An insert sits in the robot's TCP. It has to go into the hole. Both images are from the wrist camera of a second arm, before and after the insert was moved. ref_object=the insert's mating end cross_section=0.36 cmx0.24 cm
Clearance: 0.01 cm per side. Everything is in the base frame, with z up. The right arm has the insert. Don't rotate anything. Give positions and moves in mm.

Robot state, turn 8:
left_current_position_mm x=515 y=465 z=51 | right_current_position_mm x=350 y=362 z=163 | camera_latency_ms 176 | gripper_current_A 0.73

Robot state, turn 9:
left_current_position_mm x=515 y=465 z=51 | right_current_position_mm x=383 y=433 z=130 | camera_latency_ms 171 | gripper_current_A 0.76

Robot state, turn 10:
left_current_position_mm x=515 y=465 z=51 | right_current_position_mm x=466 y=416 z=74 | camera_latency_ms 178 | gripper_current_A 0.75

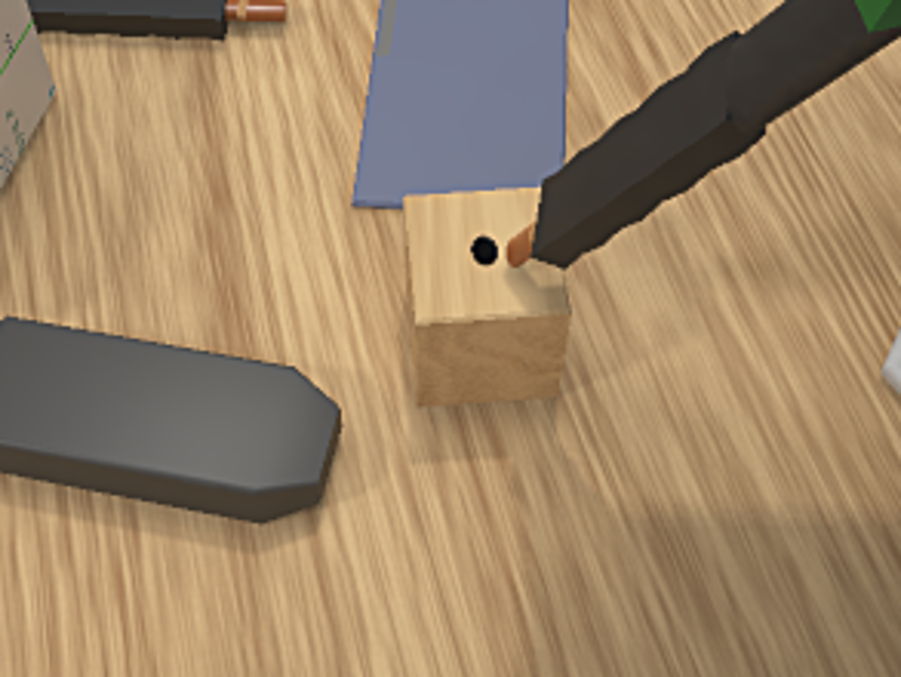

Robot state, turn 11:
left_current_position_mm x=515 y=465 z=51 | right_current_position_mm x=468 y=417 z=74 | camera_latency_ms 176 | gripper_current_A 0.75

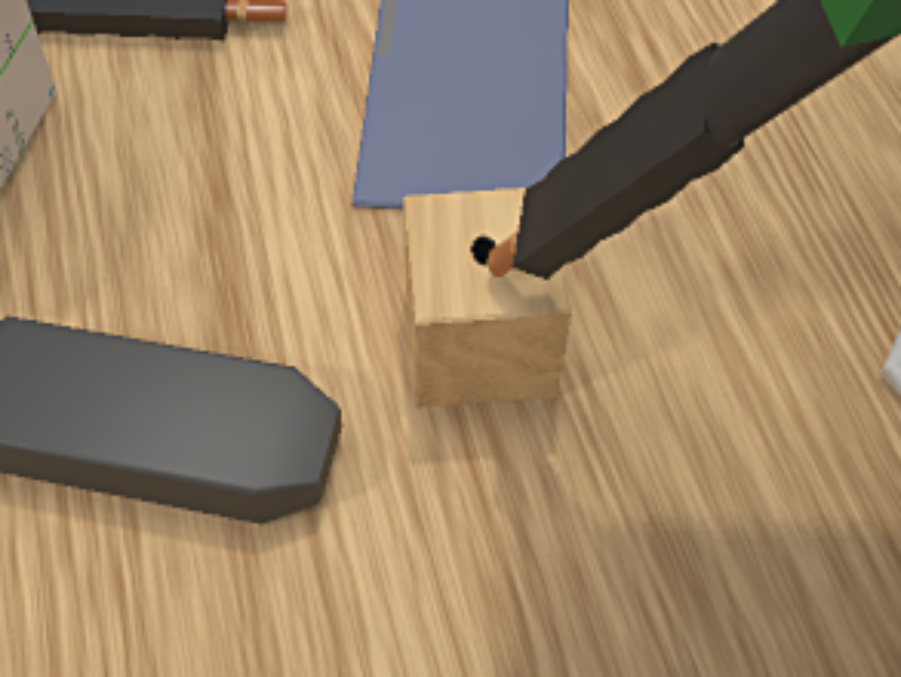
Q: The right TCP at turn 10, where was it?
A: x=466 y=416 z=74
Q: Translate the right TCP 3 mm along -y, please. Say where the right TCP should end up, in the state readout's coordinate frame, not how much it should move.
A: x=468 y=414 z=74
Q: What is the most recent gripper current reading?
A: 0.75 A
